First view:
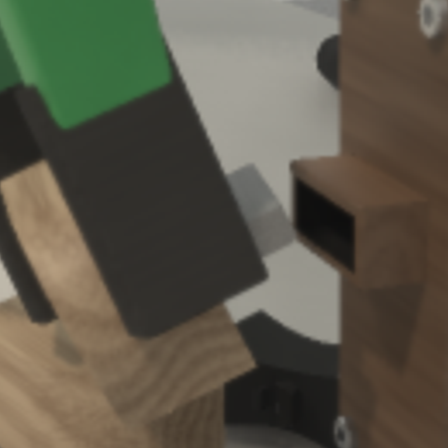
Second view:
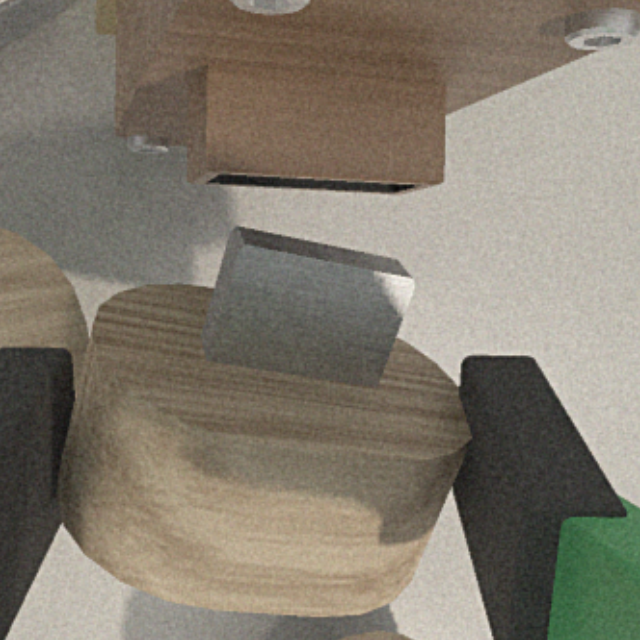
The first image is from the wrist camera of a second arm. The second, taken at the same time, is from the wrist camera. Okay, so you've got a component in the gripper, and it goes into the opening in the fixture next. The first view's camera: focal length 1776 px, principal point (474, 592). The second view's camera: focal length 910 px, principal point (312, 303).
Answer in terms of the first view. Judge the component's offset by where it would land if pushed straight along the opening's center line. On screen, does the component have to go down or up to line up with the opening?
Down
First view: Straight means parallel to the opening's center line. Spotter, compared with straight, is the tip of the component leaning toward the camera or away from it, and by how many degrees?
Toward the camera, 17°
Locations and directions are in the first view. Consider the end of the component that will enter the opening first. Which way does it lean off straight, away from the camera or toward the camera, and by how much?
Toward the camera, 17°
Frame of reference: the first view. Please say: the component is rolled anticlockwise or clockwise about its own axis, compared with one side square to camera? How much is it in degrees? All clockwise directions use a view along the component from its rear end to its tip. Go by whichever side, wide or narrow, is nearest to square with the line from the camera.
22 degrees clockwise
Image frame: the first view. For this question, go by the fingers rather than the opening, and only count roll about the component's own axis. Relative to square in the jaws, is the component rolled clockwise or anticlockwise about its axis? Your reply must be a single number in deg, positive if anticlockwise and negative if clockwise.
-14
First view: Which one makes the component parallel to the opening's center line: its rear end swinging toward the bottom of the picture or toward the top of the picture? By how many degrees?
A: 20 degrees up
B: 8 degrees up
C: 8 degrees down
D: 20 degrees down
A
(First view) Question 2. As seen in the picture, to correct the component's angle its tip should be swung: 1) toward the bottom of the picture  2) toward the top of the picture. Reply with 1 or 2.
1
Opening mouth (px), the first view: (323, 223)
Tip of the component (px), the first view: (274, 199)
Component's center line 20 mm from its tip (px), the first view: (158, 259)
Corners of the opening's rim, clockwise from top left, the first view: (293, 174), (355, 216), (354, 274), (294, 229)
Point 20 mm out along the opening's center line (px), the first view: (202, 237)
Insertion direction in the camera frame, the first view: [0.89, -0.19, 0.42]
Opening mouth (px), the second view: (313, 184)
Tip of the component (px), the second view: (325, 252)
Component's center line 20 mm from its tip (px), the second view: (276, 402)
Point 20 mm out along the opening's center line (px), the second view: (310, 353)
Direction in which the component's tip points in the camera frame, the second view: [0.29, -0.89, -0.36]
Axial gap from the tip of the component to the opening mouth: 8 mm
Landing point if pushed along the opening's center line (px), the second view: (326, 179)
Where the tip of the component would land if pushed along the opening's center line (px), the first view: (324, 194)
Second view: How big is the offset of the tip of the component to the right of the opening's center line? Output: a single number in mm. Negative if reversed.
2
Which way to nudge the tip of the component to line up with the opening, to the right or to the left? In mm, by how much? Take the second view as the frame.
2 mm left
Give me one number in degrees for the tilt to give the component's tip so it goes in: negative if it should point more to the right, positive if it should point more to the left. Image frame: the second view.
+16°
